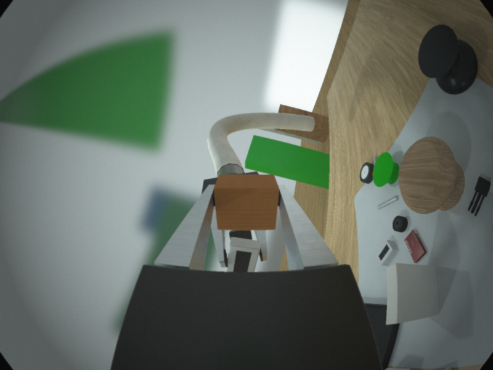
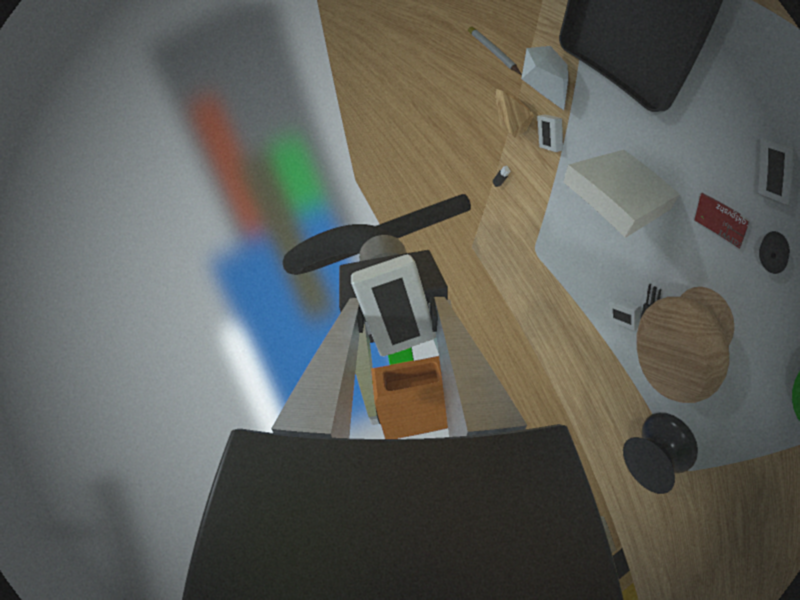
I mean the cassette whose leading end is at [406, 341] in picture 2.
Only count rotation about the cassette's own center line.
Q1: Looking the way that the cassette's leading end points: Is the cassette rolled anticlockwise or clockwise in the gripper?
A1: Anticlockwise

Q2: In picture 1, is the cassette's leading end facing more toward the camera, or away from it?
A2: Toward

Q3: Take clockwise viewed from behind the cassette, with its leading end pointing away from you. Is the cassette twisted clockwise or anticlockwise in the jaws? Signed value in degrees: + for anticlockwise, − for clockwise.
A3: +9
